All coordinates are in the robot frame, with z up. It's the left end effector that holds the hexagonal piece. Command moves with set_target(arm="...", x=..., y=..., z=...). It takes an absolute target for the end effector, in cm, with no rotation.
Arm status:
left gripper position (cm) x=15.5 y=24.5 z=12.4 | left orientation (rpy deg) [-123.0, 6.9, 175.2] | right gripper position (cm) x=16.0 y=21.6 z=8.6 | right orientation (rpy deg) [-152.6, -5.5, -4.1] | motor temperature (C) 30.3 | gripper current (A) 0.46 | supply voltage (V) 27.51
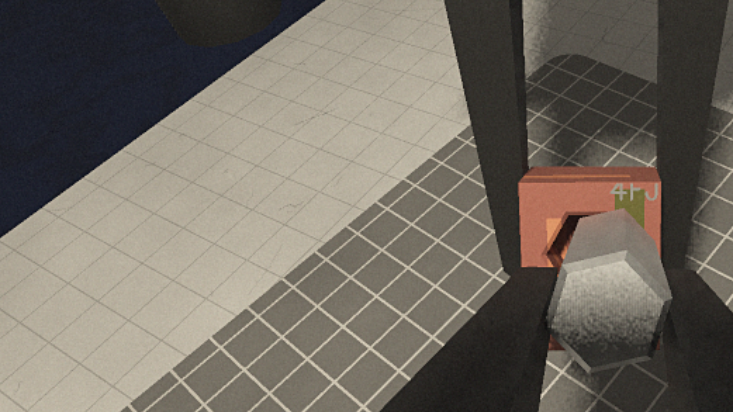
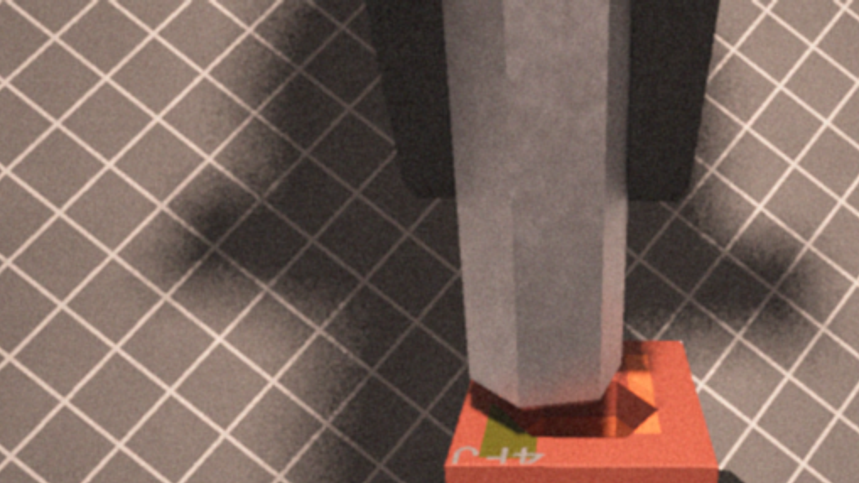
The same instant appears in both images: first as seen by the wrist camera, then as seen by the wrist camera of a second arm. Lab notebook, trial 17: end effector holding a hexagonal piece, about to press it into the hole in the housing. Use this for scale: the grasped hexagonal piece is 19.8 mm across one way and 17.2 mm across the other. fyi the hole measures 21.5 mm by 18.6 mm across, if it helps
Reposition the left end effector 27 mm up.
set_target(arm="left", x=15.5, y=24.5, z=15.1)
